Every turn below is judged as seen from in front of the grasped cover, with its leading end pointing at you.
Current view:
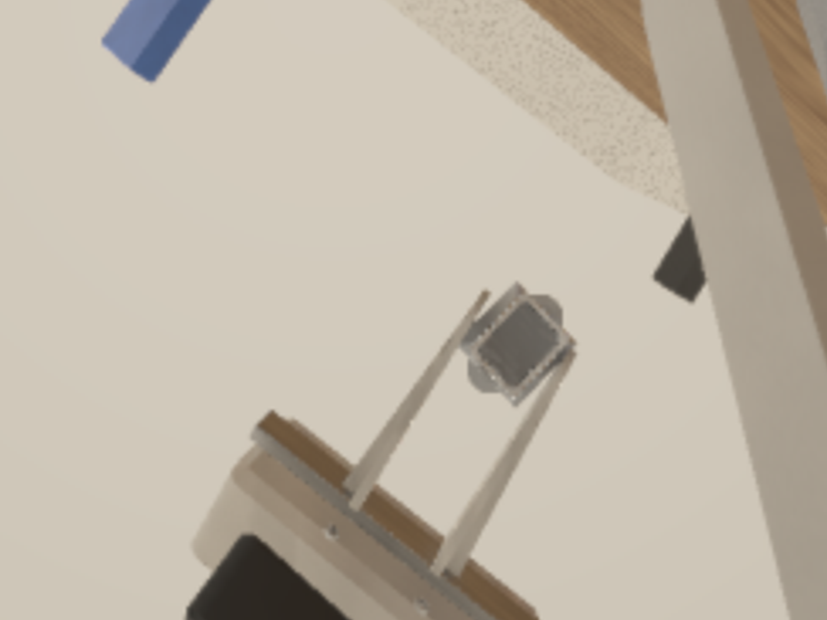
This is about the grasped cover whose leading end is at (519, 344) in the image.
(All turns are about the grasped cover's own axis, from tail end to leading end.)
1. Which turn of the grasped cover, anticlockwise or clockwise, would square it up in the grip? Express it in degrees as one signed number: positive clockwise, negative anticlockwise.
-12
